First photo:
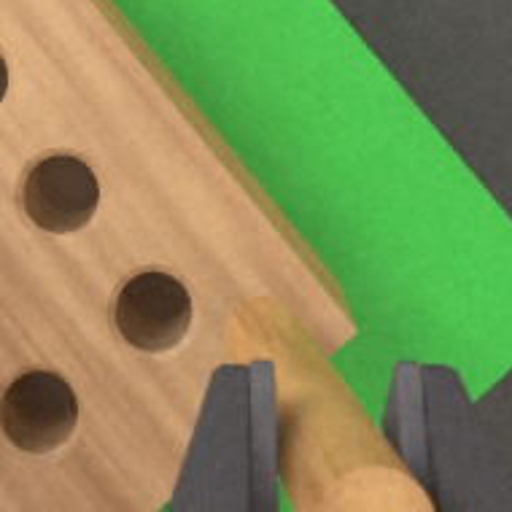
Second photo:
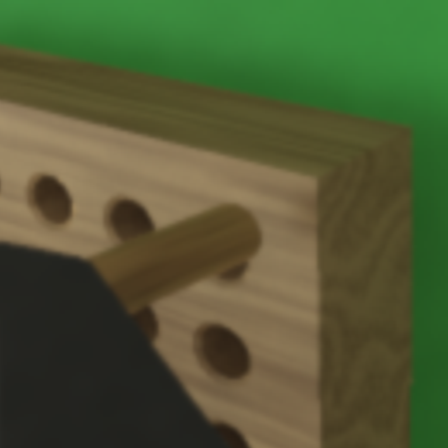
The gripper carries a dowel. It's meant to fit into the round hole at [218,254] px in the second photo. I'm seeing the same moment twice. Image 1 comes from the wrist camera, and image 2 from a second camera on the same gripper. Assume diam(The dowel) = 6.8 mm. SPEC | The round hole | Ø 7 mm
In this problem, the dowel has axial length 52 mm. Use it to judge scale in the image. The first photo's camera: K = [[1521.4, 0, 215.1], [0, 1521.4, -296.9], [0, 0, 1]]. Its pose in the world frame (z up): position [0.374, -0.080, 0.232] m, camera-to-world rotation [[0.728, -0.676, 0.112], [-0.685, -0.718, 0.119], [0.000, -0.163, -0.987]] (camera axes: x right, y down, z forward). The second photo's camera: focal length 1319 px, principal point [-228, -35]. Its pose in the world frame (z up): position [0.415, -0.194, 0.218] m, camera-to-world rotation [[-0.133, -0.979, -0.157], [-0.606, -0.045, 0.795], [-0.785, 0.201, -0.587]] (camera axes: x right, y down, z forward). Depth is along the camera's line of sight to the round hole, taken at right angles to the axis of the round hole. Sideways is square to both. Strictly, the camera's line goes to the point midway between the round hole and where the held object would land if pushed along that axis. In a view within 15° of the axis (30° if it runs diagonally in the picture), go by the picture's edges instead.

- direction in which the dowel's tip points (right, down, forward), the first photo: [-0.08, 0.21, 0.98]

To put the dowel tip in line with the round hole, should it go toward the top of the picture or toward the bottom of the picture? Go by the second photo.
down

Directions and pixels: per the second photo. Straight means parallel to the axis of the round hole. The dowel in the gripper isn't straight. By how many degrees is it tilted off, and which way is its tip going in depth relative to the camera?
4°, tip away from the camera

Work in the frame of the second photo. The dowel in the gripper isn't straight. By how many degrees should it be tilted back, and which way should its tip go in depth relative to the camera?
4°, tip toward the camera
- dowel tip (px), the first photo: [262, 337]
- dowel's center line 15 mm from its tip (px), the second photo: [156, 264]

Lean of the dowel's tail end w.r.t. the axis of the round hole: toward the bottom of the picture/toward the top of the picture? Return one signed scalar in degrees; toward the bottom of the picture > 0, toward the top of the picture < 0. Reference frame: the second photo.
-3

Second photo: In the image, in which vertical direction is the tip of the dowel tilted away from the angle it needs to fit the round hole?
Down
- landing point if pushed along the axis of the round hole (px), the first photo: [260, 320]
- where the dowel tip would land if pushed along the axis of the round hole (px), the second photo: [266, 214]

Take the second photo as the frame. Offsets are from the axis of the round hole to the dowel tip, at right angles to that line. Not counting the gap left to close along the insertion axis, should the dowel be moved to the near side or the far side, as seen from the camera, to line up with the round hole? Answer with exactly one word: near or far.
far
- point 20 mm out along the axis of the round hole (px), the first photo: [142, 373]
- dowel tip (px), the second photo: [235, 231]
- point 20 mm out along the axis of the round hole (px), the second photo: [115, 312]
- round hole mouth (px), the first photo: [153, 313]
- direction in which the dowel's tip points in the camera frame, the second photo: [0.78, -0.11, 0.62]
